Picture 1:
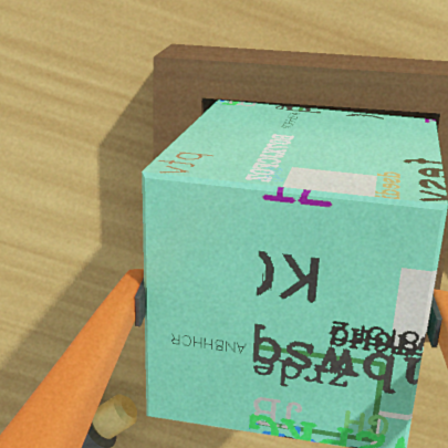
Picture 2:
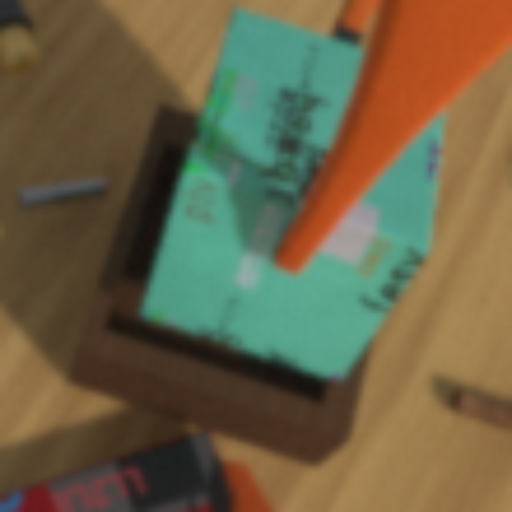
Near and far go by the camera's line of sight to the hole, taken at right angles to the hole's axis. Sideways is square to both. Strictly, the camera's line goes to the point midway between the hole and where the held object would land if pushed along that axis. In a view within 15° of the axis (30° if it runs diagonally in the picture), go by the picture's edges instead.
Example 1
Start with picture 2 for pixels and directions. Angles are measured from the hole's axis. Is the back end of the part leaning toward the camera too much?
No
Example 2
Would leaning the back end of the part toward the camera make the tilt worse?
No
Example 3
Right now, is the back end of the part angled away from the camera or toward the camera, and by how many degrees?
Away from the camera, 6.5 degrees
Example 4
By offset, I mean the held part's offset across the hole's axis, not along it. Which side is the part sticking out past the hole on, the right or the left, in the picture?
right
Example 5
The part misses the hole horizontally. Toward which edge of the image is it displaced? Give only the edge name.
right
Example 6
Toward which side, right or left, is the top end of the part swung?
left
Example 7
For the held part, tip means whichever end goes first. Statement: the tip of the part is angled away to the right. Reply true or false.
true
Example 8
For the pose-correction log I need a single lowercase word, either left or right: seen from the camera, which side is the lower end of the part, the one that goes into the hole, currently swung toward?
right
